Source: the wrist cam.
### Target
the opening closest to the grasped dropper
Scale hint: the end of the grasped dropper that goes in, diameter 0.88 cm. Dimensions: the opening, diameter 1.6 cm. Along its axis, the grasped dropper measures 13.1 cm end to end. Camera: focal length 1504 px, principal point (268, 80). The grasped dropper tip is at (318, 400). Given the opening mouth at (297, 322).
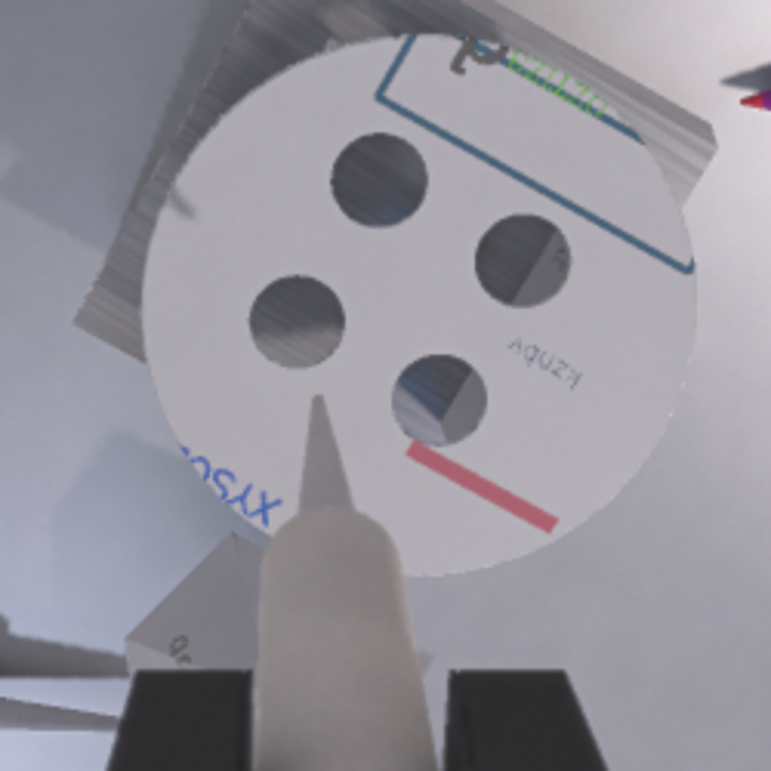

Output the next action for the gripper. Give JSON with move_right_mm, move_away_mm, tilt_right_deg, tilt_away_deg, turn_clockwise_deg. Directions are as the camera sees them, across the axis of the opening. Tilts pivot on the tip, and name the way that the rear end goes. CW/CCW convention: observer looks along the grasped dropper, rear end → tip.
{"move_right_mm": -2.2, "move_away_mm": -1.7, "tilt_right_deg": 0, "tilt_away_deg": 0, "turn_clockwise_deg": 0}

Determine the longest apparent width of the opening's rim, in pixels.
97 px

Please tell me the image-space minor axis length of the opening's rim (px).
93 px

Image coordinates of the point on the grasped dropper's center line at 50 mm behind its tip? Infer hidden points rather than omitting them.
(329, 553)

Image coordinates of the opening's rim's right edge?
(345, 318)

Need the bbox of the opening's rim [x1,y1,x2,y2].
[249, 275, 344, 368]

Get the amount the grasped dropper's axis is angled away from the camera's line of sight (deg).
19.4°

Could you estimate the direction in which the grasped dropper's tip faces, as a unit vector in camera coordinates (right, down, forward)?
[0.01, -0.13, 0.99]

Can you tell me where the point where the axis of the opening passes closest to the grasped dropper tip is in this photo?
(301, 390)

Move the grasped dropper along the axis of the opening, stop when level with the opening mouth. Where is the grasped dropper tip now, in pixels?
(311, 330)

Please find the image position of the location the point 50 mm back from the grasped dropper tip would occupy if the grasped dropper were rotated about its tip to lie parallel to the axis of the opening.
(332, 553)
